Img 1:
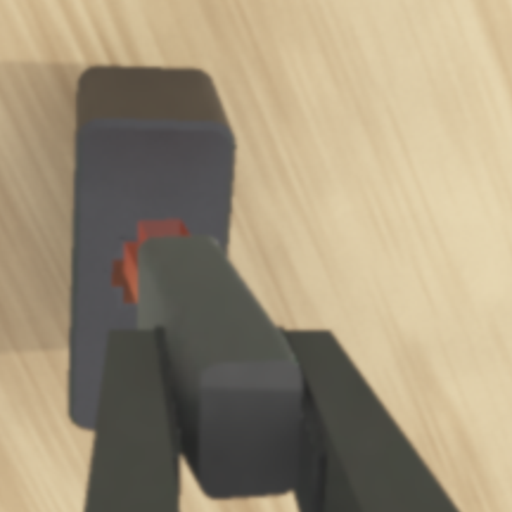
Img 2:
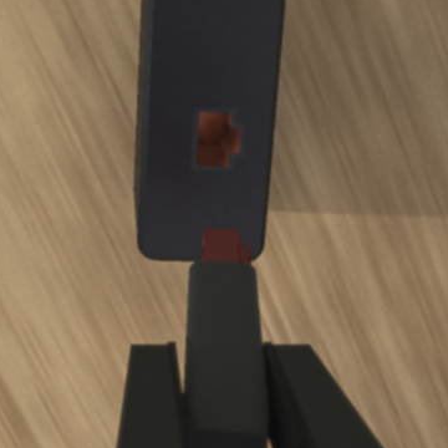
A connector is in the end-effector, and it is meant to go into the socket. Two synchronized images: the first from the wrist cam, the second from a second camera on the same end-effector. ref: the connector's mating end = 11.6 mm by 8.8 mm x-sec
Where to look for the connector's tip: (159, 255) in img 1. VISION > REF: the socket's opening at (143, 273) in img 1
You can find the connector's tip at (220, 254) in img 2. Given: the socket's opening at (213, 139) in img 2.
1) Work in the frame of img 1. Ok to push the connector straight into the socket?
No. Tilt the connector's tail end 7 deg left and 6 deg away from the camera, pivoting on its leading end. Move the connector 3 mm left and 16 mm away from the camera. Then slide it straight in.
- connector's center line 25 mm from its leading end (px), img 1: (191, 317)
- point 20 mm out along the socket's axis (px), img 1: (149, 330)
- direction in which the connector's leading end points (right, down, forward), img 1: [-0.11, -0.15, 0.98]
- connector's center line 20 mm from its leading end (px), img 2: (221, 316)
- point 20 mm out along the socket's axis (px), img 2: (225, 169)
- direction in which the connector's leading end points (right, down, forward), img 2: [0.11, -0.39, 0.91]
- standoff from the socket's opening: 24 mm
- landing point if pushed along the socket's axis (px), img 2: (206, 208)
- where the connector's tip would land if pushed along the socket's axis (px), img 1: (150, 193)
